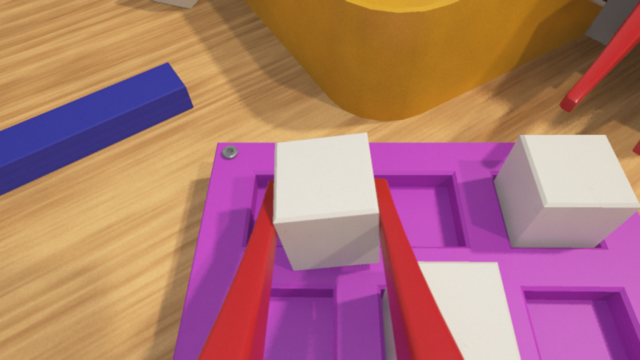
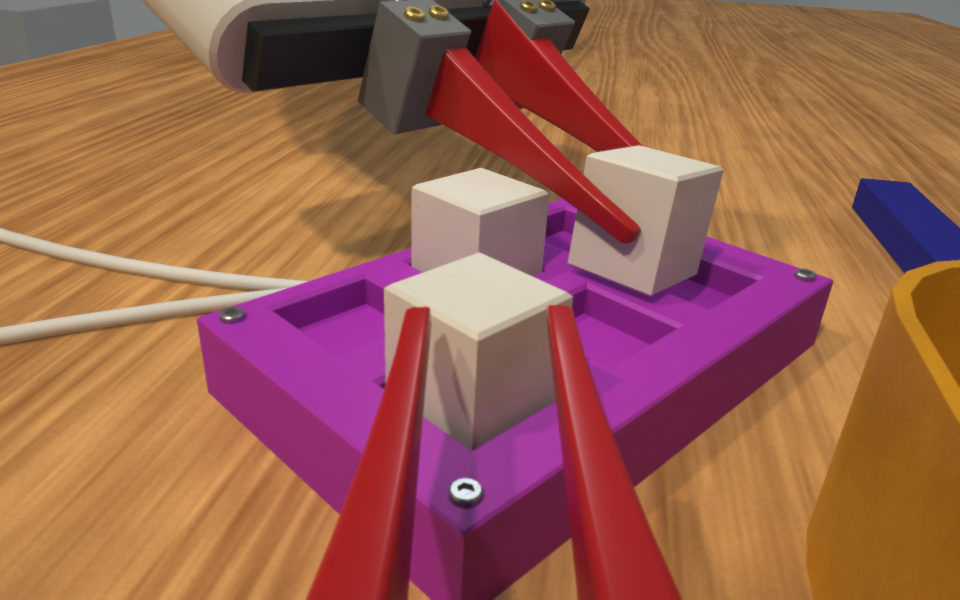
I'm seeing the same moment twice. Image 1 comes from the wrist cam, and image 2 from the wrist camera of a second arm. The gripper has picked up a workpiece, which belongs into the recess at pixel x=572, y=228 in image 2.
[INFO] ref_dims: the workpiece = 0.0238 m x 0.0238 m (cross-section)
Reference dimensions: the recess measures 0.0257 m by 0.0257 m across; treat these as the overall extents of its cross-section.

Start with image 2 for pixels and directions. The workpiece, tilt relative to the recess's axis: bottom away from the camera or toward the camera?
Toward

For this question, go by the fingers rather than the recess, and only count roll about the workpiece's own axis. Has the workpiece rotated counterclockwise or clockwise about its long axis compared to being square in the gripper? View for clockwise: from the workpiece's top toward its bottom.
Counterclockwise

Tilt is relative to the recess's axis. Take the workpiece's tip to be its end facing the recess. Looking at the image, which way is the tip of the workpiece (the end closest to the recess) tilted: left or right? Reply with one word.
left

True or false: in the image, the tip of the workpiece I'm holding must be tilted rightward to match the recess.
True

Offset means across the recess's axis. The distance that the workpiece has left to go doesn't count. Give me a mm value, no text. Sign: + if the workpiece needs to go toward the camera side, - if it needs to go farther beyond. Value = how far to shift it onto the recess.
-27

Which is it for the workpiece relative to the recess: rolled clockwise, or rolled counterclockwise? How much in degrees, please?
4° counterclockwise
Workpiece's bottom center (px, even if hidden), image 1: (333, 230)
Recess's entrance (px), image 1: (283, 335)
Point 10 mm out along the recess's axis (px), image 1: (279, 324)
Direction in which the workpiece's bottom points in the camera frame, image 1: [0.12, 0.57, 0.81]
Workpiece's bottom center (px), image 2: (632, 271)
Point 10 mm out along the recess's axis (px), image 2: (575, 196)
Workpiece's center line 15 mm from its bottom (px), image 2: (644, 214)
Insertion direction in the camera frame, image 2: [-0.04, 0.88, 0.47]
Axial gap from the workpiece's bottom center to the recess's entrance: 1 mm
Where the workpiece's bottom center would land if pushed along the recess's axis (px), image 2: (631, 276)
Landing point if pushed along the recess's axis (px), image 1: (333, 232)

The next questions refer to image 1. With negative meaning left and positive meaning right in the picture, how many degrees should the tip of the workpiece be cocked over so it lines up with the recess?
-6°

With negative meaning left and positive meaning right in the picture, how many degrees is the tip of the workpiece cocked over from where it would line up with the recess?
6°
